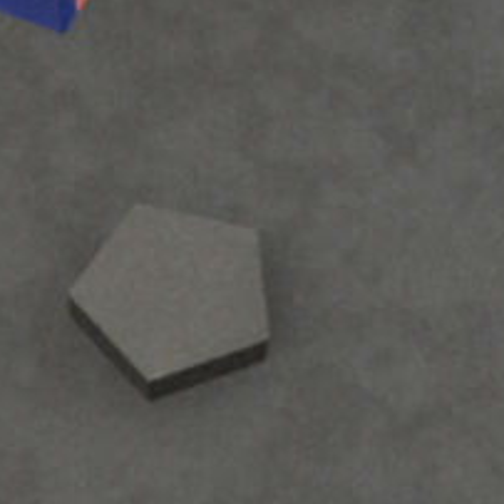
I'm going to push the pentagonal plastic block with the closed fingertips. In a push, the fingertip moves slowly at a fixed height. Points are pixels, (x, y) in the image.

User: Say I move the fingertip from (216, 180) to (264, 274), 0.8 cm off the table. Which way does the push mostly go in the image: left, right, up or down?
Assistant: down

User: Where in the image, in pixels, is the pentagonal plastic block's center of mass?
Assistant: (174, 299)

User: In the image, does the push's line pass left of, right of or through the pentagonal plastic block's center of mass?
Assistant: Right of it

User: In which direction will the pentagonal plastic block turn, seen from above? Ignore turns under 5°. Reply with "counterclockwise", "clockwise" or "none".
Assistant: clockwise
